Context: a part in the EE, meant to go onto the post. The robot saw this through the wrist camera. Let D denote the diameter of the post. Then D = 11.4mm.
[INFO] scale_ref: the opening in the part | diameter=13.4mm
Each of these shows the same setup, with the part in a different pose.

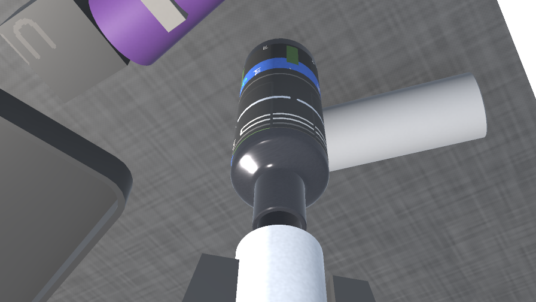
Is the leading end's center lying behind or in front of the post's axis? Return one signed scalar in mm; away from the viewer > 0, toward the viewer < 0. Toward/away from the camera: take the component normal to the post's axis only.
0.0
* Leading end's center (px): (279, 255)
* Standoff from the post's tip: 8.0 mm

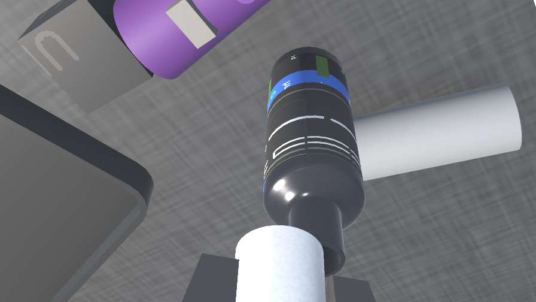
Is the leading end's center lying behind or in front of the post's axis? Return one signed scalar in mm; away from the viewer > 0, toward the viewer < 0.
-5.0
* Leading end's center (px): (279, 252)
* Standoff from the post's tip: 2.0 mm

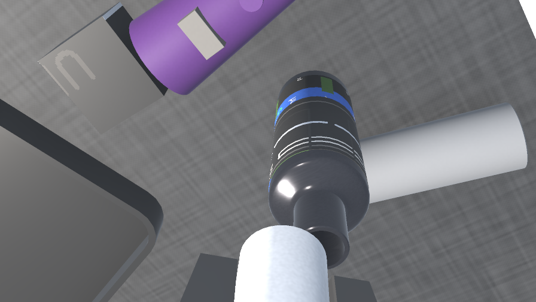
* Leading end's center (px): (283, 259)
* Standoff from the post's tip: 3.3 mm

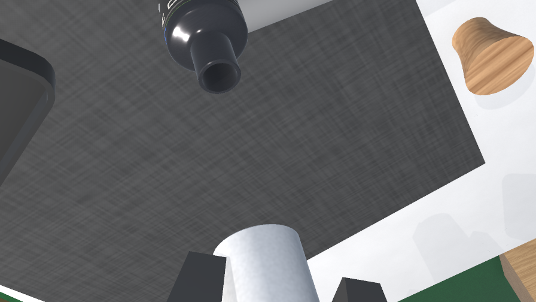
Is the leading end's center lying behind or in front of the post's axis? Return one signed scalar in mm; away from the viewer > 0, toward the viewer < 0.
-1.1
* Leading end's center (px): (256, 248)
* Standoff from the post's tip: 53.7 mm

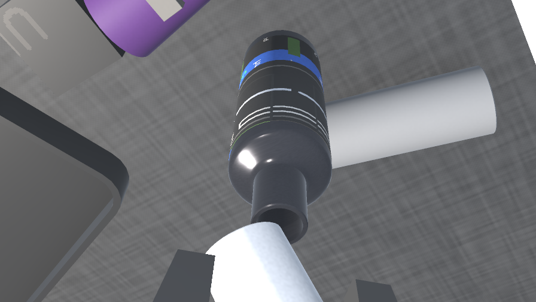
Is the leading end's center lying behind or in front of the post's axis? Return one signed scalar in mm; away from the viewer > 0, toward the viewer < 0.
1.9
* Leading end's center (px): (241, 248)
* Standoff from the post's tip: 4.8 mm

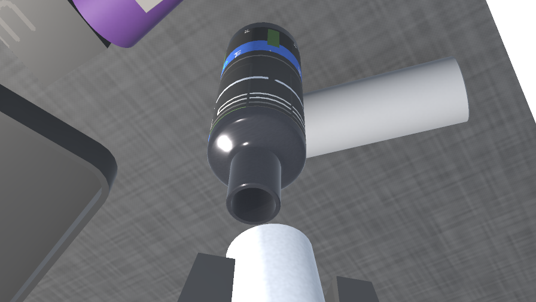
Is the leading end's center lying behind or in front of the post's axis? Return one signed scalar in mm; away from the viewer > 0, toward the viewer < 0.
4.1
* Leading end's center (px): (269, 256)
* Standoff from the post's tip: 10.2 mm

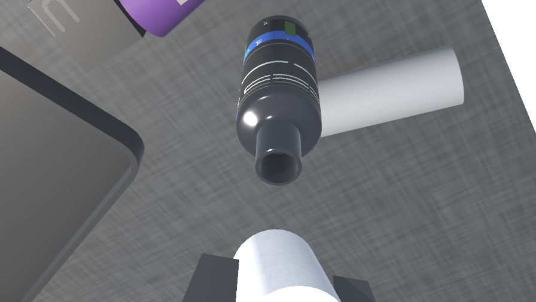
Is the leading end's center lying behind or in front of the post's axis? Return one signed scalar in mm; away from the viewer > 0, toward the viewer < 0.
2.5
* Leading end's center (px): (274, 270)
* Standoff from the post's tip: 30.8 mm

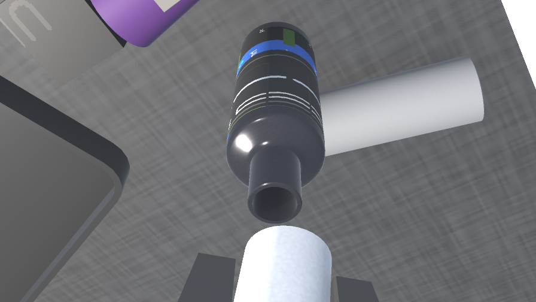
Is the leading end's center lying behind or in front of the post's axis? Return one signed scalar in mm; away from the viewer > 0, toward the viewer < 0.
4.5
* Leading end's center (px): (288, 256)
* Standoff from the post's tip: 10.5 mm
